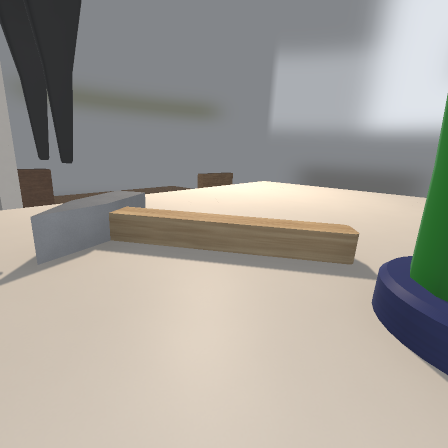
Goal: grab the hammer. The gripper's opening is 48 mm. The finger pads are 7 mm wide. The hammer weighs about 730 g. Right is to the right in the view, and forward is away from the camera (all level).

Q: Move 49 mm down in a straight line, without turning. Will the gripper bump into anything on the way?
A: Yes.
